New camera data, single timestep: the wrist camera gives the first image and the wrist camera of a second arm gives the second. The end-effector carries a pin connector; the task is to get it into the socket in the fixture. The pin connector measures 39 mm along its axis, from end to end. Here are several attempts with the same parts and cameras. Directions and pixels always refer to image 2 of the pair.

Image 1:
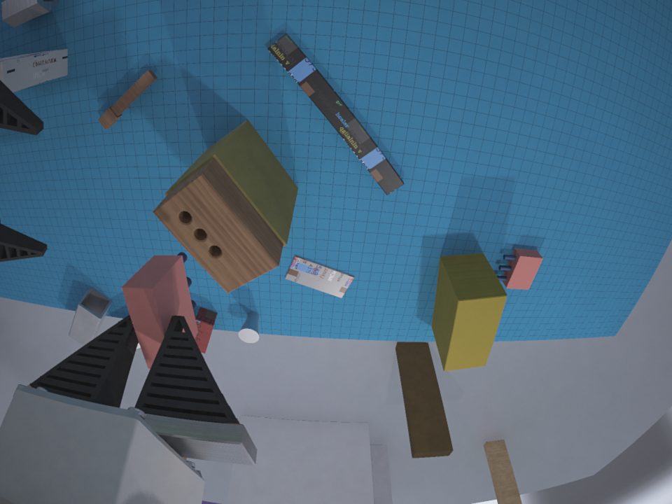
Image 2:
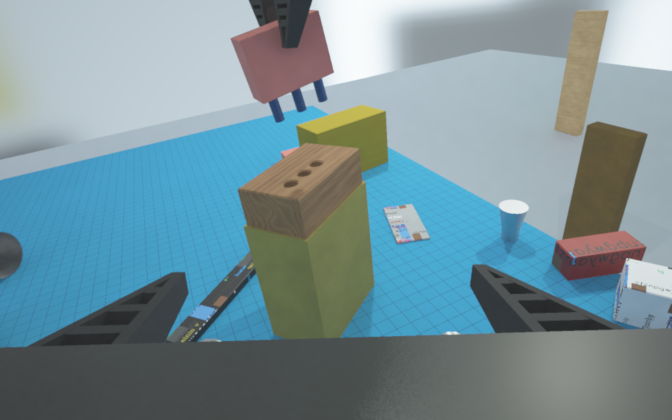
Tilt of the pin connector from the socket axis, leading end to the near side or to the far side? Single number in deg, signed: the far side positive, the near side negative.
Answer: 5
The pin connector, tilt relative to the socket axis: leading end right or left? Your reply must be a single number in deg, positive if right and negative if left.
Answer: 8
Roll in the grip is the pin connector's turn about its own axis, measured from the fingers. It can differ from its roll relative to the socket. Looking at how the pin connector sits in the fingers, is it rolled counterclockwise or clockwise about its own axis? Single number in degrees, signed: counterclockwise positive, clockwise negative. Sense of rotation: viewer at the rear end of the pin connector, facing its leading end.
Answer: 0
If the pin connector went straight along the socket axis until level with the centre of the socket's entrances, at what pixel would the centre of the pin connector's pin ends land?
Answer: [311, 168]

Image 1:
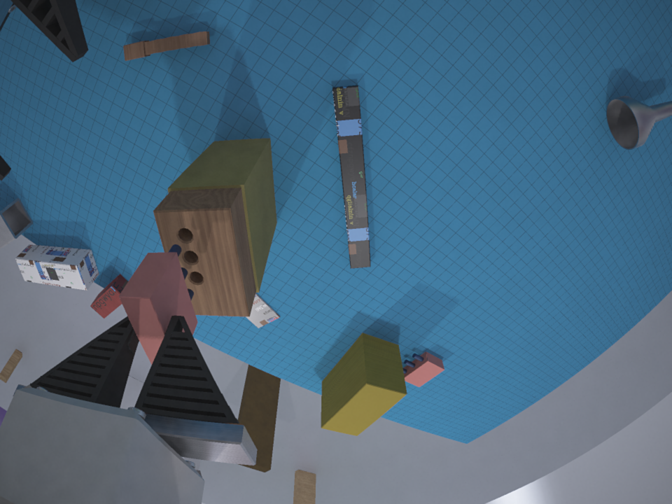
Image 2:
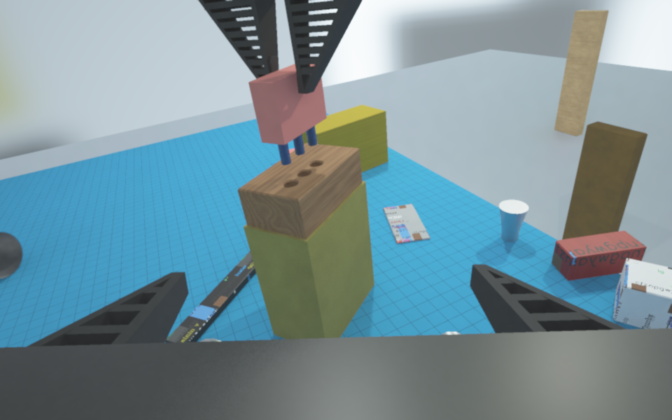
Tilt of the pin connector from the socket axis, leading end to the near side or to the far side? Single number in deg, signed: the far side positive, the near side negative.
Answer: 0
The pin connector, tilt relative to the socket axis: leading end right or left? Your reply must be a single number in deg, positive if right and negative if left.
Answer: 0
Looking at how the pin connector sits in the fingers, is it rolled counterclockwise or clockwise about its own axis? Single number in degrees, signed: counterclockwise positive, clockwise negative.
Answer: 0
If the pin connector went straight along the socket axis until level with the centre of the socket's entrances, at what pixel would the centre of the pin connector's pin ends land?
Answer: [303, 173]

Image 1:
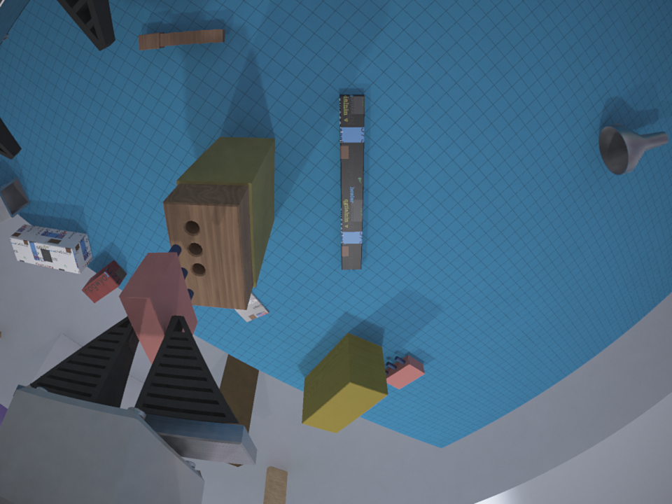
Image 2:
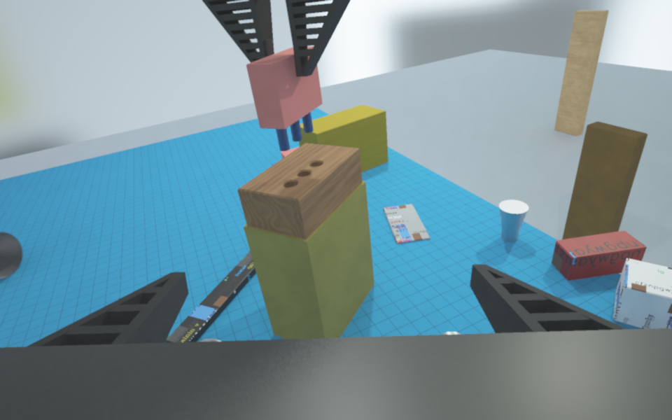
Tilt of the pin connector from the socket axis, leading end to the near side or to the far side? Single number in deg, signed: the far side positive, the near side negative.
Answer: 0
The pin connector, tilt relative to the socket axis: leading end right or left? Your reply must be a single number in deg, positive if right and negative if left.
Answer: 0
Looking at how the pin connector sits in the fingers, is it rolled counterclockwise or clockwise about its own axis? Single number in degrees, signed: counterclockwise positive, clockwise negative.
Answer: 0
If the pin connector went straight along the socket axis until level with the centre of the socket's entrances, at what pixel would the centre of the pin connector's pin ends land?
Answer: [303, 173]

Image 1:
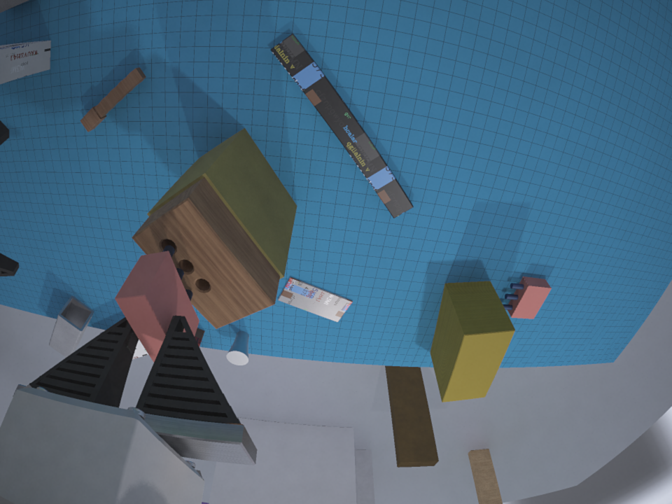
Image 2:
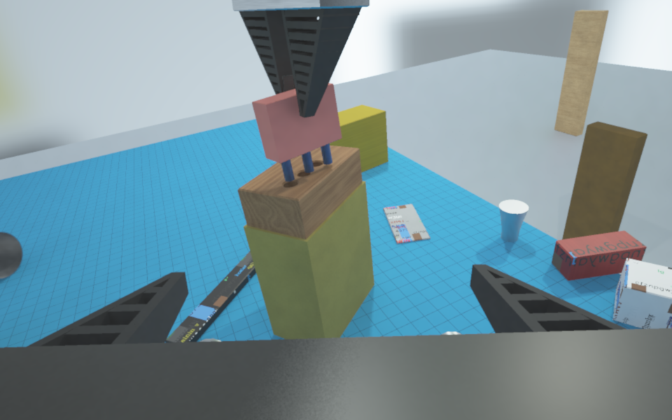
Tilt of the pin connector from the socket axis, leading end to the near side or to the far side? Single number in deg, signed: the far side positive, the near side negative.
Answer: -3
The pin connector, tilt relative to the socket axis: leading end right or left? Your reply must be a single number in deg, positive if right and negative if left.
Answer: 2
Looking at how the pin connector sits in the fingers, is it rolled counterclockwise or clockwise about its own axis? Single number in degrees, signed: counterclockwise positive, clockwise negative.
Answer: 7
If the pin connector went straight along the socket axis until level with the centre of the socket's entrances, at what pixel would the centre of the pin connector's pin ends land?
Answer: [310, 173]

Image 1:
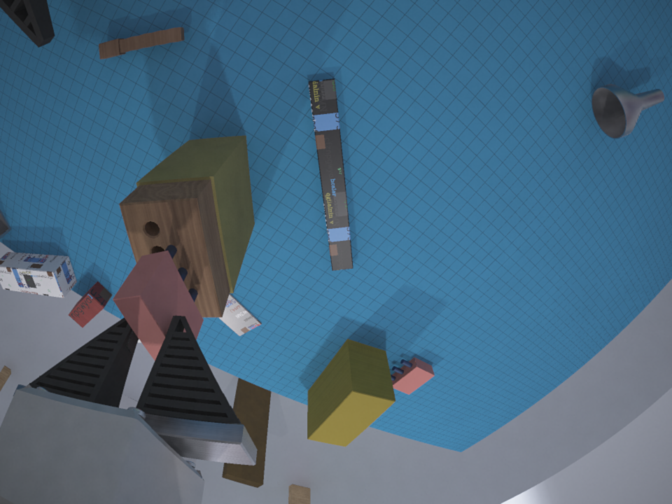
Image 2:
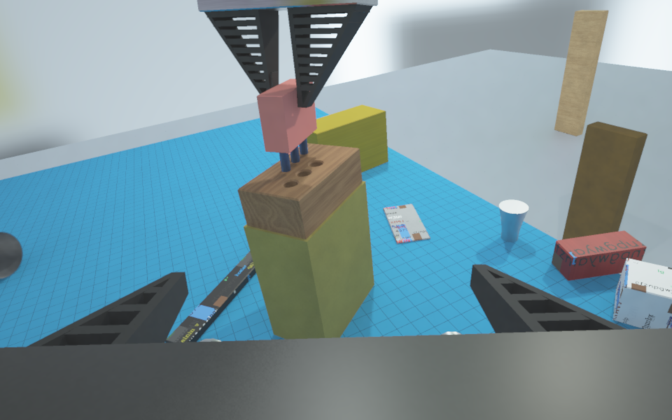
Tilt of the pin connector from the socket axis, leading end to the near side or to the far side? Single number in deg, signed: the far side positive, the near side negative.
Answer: 0
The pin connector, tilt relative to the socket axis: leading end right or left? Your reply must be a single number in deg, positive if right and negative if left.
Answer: -3
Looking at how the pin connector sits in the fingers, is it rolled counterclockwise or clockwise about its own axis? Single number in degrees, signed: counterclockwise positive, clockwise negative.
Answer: 11
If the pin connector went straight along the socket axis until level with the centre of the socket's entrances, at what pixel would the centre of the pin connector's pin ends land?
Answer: [296, 163]
